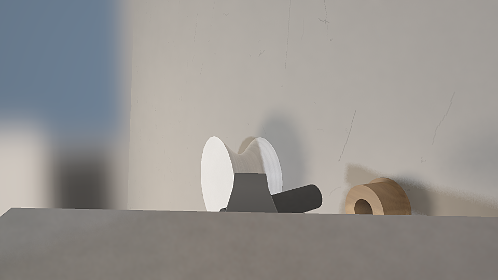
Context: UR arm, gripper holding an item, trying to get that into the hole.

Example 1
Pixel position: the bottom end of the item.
(314, 196)
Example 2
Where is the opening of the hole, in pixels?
(363, 211)
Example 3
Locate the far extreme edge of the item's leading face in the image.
(306, 197)
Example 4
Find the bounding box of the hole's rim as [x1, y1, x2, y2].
[354, 198, 372, 224]
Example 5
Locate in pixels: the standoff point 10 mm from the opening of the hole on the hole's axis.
(346, 214)
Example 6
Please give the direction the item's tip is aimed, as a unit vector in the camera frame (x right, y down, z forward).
[0.85, -0.14, 0.50]
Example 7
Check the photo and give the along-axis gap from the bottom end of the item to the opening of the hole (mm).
26.4
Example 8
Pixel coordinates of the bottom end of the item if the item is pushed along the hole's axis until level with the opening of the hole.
(361, 189)
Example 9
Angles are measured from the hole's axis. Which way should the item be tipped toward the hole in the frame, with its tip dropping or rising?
dropping
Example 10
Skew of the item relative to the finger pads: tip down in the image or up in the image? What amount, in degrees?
0°
